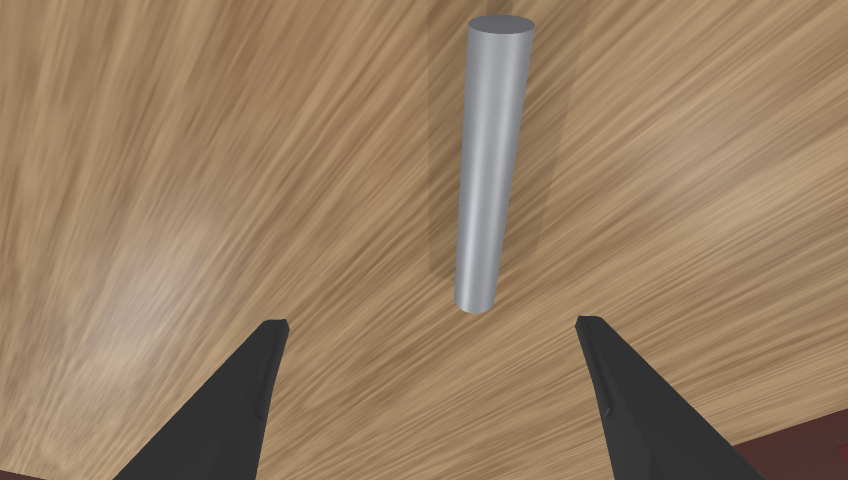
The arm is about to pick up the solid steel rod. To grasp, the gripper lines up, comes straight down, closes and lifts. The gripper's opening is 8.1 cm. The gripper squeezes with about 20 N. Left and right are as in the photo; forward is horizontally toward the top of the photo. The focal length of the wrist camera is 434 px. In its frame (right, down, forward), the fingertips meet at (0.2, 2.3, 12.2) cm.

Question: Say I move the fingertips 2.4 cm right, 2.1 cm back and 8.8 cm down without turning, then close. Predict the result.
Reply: It's held firmly, and lifts cleanly.

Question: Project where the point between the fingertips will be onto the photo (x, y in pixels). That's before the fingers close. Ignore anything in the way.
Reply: (480, 196)

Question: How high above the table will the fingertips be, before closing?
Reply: 1.1 cm
